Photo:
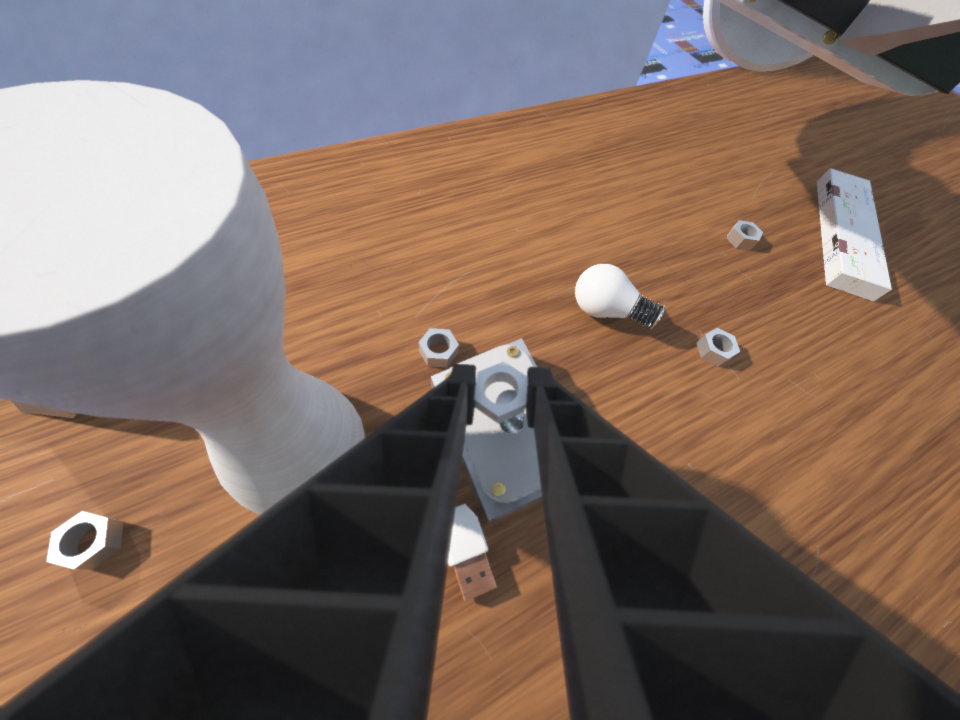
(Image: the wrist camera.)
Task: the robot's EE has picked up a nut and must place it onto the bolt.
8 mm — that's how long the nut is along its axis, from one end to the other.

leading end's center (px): [500, 396]
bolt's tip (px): [510, 402]
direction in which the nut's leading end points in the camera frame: [0.01, 0.41, 0.91]
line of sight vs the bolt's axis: 19°
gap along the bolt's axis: 3.4 mm
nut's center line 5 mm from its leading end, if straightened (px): [499, 391]
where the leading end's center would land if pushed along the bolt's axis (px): [500, 400]
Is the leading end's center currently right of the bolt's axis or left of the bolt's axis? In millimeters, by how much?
left, 3.0 mm
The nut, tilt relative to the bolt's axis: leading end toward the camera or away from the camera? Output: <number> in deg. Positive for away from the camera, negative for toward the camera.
1
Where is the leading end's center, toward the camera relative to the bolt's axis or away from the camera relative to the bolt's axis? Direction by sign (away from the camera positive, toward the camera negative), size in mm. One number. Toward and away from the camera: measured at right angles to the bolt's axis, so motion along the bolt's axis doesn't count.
1.1
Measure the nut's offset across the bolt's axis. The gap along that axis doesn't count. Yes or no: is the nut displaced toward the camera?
No
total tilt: 4°
